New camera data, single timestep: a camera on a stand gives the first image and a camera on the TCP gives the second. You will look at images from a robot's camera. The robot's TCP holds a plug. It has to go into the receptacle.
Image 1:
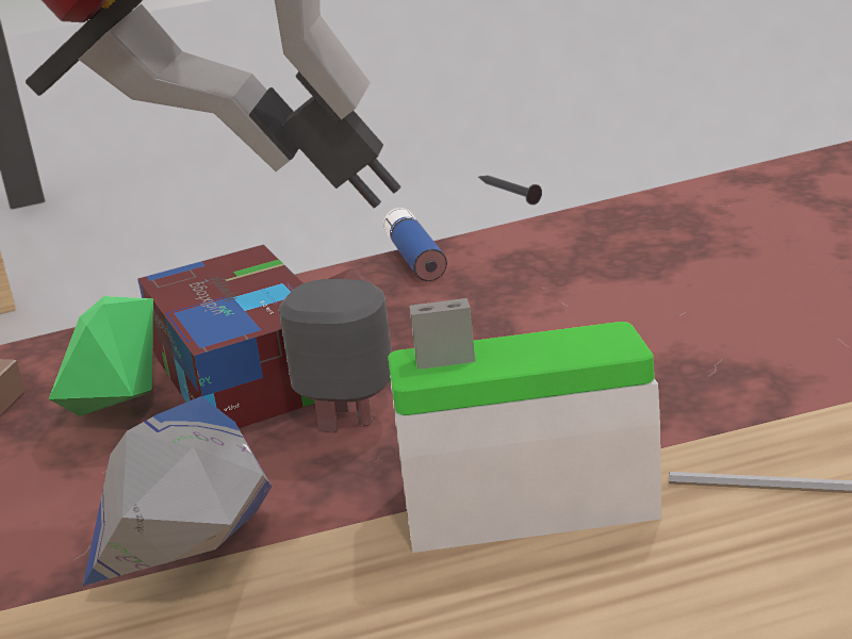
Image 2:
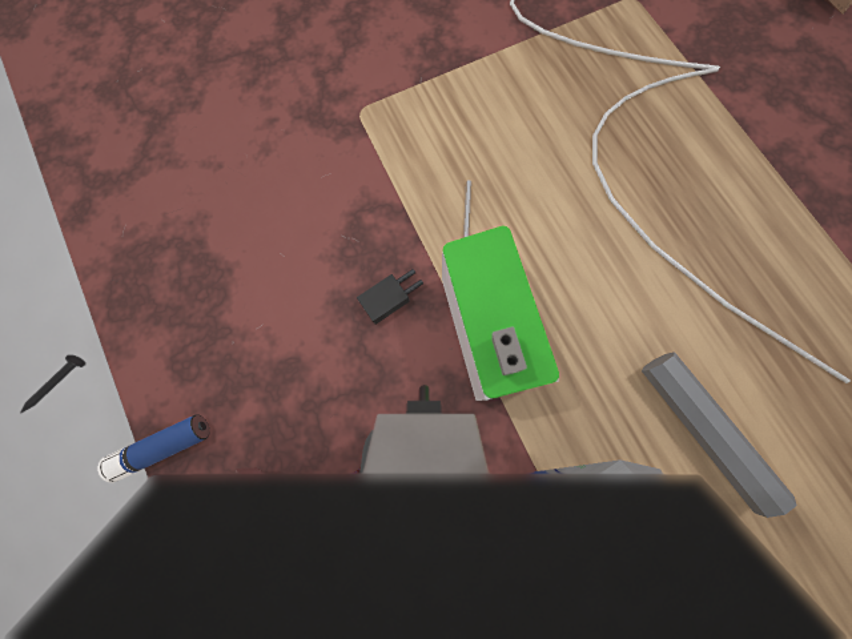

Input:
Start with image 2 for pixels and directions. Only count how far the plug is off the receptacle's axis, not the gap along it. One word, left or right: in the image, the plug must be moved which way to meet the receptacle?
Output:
right

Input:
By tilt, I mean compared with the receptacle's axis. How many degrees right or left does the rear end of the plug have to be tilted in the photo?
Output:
8° left.

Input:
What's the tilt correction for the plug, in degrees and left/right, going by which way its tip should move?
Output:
8° right

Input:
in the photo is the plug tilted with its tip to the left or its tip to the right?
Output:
left

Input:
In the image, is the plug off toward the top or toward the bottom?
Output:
Bottom

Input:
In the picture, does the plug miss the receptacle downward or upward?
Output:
It misses downward in the picture.

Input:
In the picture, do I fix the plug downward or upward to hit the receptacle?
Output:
Fix it upward in the picture.

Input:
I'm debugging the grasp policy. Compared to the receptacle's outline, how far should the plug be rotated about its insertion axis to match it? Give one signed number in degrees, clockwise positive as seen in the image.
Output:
-17°

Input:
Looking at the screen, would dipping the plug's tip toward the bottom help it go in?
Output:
Yes
